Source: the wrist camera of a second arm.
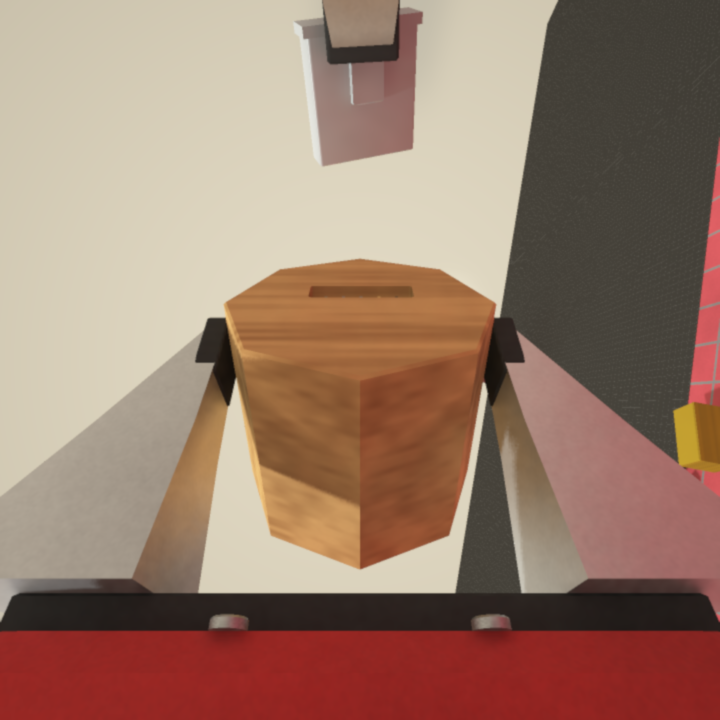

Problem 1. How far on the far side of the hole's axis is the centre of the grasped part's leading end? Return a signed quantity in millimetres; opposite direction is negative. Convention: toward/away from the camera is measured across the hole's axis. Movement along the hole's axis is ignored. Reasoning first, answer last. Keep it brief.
Leading end at (363,153), hole at (361,291)
Gap along the axis ≈ 27.1 mm
Pushed straight in, it lands at (363,260)
Its miss has a component of 30.8 px farther from the camera
Scale that way ≈ 1.38 px/mm
Offset = 30.8 / 1.38 = 22.3 mm
So: +22.3
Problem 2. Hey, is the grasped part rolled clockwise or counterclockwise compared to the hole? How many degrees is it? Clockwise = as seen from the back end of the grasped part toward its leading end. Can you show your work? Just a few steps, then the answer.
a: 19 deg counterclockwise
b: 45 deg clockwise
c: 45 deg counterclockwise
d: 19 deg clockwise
Across its leading end, its midline runs from (317,162) to (408,145)
Matched to the hole, that would run from (315,156) to (412,151)
So it's rolled about 19° counterclockwise
So: a
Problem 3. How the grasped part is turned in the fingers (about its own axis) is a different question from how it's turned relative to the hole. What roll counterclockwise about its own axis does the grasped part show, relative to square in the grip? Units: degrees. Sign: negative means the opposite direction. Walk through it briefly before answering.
Across its leading end, its midline runs from (317,162) to (408,145)
Square in the fingers, that would run from (315,155) to (412,151)
So it's rolled about 20° counterclockwise
So: +20
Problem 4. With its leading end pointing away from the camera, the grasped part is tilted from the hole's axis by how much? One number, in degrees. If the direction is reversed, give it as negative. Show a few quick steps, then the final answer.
If it were straight, the grasped part would be seen about 84° from end-on
It's seen about 69° from end-on
Its back end leans 84 - 69 = 15° closer to the camera, so its leading end points farther from the camera
So: +15
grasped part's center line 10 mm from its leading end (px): (361,108)
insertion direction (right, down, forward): [0.00, 0.85, 0.52]
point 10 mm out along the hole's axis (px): (361,249)
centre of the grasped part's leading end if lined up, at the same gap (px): (361,166)
